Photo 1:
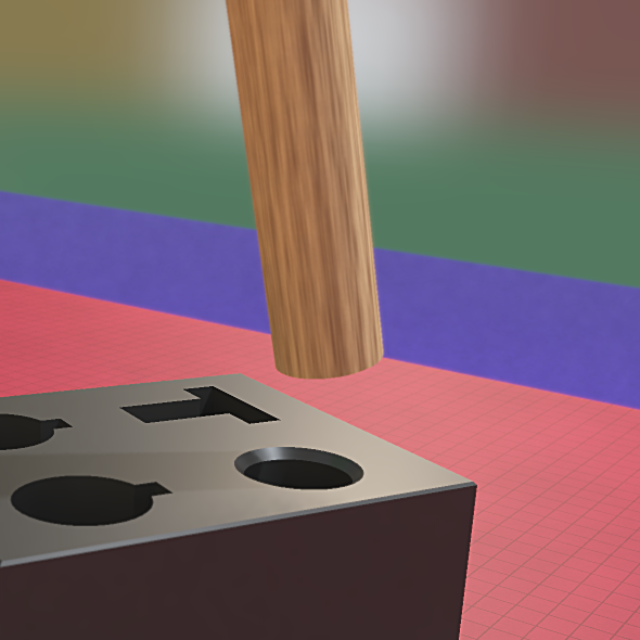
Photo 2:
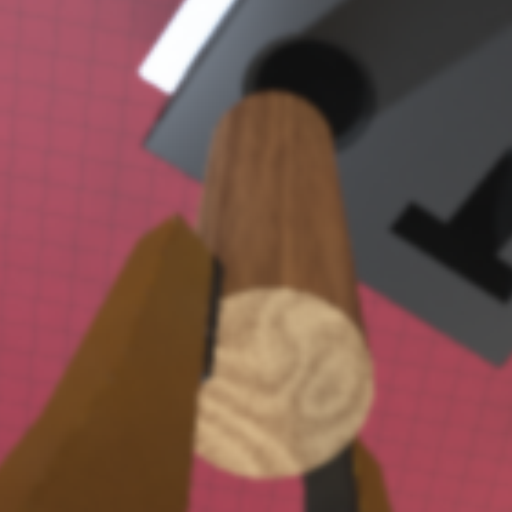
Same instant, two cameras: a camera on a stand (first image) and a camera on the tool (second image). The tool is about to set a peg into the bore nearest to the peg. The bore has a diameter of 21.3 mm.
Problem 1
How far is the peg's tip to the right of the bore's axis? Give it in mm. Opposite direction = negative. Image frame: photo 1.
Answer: 4.0

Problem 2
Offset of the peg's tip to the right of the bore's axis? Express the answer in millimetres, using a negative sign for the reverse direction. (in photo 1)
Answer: 4.0

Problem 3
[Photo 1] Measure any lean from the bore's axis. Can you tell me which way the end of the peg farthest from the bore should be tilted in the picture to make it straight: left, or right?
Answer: Right

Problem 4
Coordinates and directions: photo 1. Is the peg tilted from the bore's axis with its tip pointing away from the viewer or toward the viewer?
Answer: Away

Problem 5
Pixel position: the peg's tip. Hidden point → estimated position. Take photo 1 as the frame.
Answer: (328, 358)

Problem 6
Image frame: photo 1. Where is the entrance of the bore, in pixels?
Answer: (298, 467)

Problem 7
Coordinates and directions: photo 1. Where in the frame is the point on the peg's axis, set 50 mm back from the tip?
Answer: (297, 93)

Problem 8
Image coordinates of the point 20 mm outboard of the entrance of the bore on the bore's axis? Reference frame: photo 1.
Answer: (306, 368)

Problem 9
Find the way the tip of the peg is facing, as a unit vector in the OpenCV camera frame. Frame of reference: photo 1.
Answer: [0.15, 0.92, 0.36]

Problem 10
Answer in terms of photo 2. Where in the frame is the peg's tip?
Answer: (272, 151)

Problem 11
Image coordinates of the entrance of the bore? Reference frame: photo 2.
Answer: (309, 96)

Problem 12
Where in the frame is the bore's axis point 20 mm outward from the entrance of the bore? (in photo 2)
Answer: (296, 139)

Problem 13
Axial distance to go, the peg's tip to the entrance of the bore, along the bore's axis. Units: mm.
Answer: 22.3 mm

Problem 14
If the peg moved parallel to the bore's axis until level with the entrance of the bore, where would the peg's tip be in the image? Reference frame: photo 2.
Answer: (288, 102)

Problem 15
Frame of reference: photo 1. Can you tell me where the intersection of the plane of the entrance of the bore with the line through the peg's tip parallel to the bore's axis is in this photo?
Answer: (319, 469)

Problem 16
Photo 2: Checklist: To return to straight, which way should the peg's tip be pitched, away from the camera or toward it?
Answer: The tip should be pitched 12° toward the camera.

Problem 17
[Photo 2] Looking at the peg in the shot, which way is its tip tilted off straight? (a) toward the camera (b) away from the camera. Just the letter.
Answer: b

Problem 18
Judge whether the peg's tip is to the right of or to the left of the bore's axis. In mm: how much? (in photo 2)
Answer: Left, 3.3 mm
